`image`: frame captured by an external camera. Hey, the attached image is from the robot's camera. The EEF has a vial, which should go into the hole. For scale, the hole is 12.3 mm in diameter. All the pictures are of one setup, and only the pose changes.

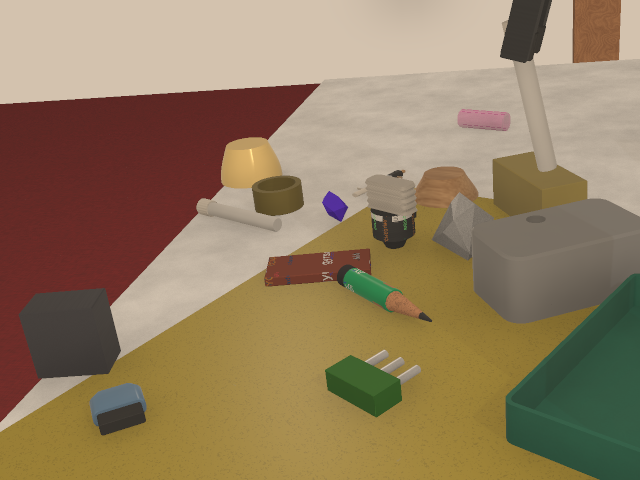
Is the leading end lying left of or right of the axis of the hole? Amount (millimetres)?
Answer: right, 7.2 mm

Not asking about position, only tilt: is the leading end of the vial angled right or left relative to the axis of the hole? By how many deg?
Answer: right, 12 degrees

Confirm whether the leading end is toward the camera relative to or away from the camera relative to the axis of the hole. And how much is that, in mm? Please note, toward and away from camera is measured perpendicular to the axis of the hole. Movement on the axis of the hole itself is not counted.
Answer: away, 6.5 mm

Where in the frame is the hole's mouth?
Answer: [535, 219]

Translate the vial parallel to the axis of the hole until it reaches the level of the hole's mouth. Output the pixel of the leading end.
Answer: [547, 215]

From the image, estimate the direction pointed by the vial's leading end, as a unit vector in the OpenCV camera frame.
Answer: [0.30, 0.90, 0.31]

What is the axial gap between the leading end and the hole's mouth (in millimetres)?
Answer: 31.0 mm

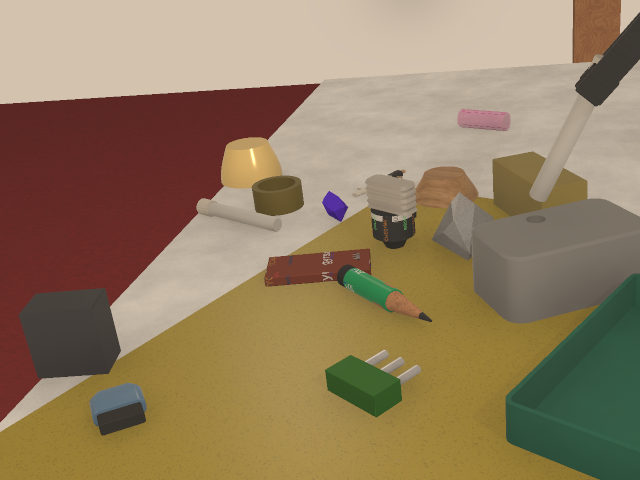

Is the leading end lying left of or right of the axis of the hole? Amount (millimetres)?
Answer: right, 1.0 mm

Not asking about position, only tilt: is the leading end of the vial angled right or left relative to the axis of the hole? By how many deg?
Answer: left, 24 degrees

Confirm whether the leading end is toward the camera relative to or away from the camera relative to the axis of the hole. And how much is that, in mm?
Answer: away, 4.8 mm

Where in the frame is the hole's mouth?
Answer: [535, 219]

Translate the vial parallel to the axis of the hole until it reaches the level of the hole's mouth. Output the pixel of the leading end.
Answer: [537, 216]

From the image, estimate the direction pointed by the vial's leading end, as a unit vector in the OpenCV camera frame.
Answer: [-0.28, 0.81, 0.52]

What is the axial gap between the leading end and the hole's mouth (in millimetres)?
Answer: 12.7 mm

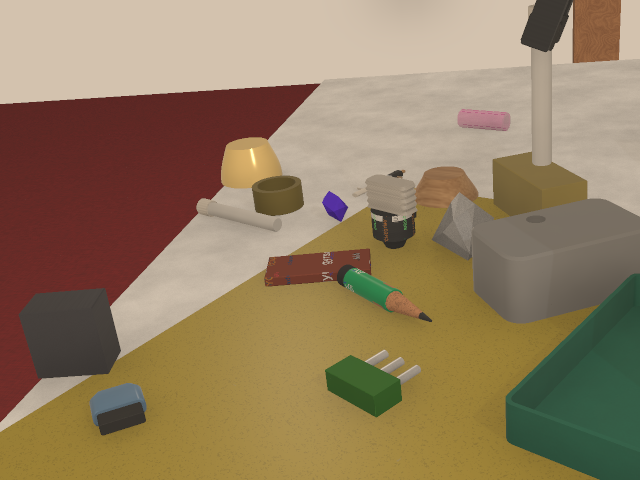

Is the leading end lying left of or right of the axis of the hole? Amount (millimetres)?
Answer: right, 3.6 mm

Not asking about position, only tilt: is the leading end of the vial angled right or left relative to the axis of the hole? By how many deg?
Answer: 0 degrees

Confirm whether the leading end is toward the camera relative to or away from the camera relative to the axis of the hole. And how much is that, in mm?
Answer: toward, 0.6 mm

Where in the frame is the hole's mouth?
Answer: [535, 219]

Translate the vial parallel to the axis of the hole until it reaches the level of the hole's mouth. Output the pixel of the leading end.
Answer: [541, 219]

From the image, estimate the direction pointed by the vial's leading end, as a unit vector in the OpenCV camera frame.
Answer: [0.12, 0.91, 0.39]

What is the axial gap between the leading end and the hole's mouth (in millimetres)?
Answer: 37.0 mm
